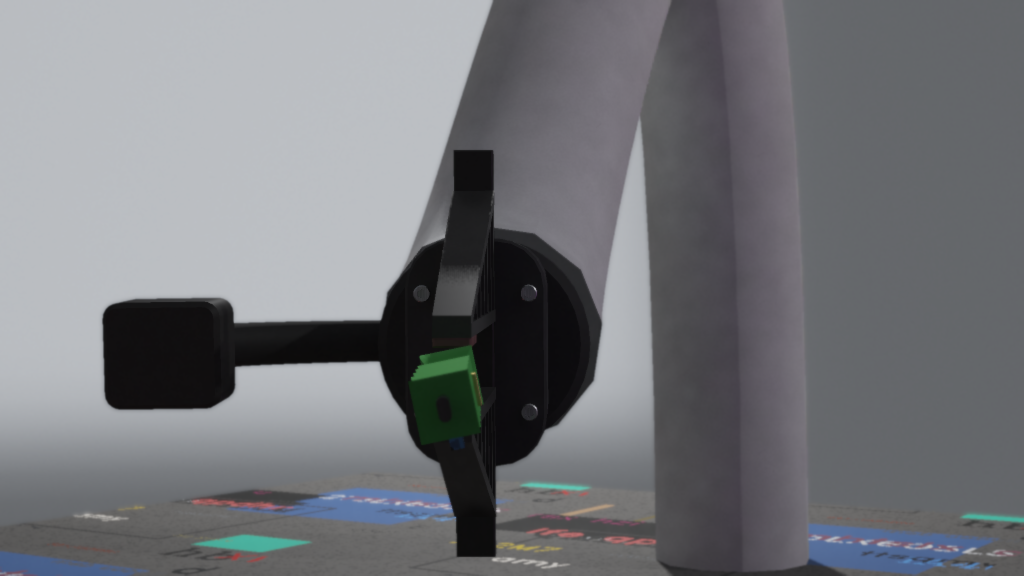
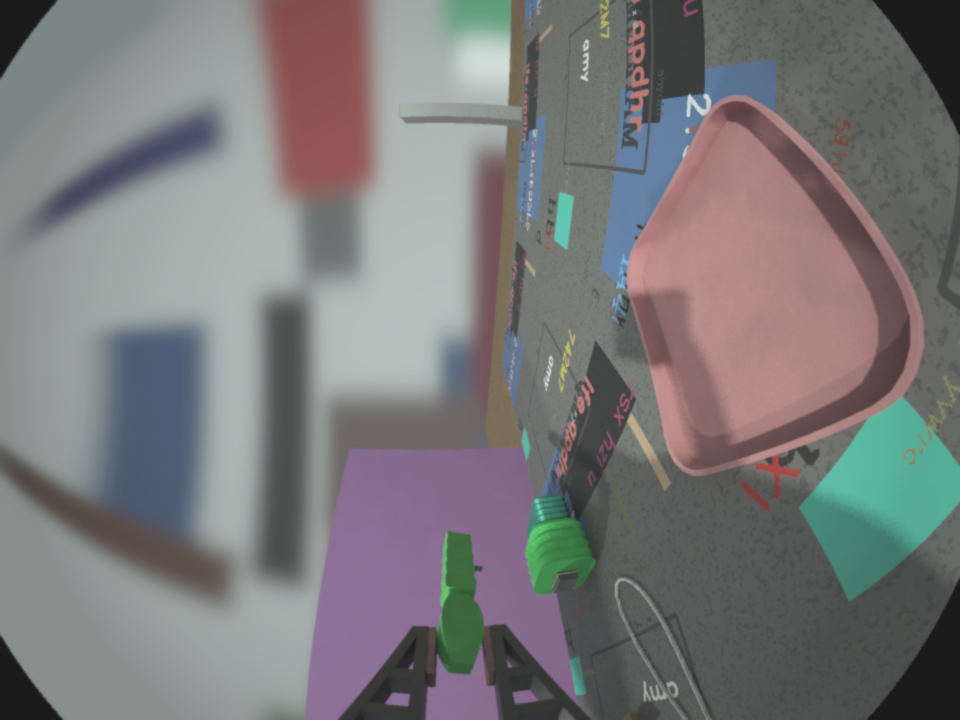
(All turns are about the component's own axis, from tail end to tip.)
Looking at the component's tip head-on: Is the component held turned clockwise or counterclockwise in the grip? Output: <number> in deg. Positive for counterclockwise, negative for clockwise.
11
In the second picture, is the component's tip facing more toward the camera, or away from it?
Away
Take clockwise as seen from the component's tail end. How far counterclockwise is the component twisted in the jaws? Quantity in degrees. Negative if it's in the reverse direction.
-11
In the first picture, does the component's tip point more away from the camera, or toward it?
Toward
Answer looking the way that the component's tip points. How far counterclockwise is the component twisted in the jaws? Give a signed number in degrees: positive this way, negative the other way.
-11
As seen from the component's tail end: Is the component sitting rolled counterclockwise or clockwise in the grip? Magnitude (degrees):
11° clockwise
